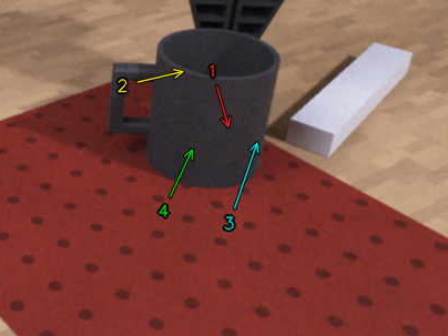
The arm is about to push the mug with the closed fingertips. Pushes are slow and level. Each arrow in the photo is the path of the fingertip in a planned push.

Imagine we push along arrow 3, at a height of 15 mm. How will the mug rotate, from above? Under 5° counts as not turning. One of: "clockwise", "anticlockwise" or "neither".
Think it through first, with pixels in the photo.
The push goes from [234, 208] to [256, 143].
In the photo, it goes mostly up.
The center of mass is at [199, 114]. Projected to the push's height, it's at [195, 137].
The push's line passes right of the center of mass.
Pushing up, right of the center of mass, turns it counterclockwise.
Answer: anticlockwise
